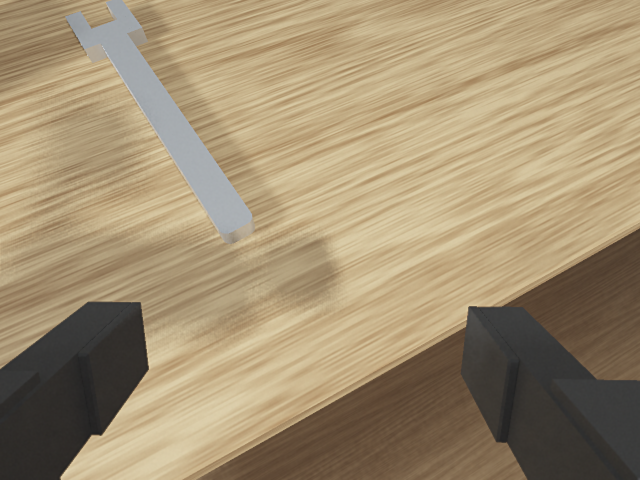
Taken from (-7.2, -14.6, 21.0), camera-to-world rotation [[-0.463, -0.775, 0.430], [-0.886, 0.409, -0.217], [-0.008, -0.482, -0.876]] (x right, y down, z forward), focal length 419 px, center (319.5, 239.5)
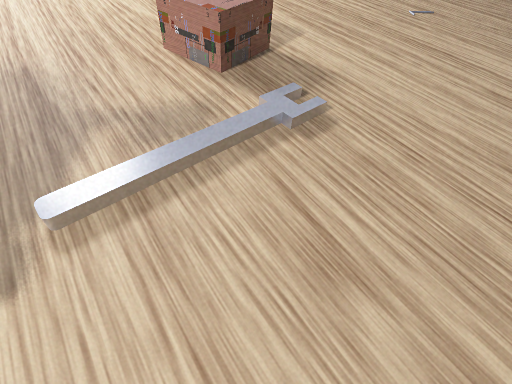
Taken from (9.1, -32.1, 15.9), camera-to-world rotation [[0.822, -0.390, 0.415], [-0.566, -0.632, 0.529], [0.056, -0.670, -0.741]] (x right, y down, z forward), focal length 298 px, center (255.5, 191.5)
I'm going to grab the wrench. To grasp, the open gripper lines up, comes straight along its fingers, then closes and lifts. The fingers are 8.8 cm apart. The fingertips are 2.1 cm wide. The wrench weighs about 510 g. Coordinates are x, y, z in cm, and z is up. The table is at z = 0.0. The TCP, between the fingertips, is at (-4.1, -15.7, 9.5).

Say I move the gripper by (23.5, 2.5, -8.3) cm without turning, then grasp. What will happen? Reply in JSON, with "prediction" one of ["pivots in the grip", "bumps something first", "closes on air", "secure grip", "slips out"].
{"prediction": "slips out"}

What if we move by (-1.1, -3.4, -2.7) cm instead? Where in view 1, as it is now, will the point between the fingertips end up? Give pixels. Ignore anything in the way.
(412, 341)

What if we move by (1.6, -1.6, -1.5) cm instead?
(326, 287)

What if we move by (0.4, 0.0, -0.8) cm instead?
(299, 335)

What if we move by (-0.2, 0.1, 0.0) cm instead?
(304, 347)
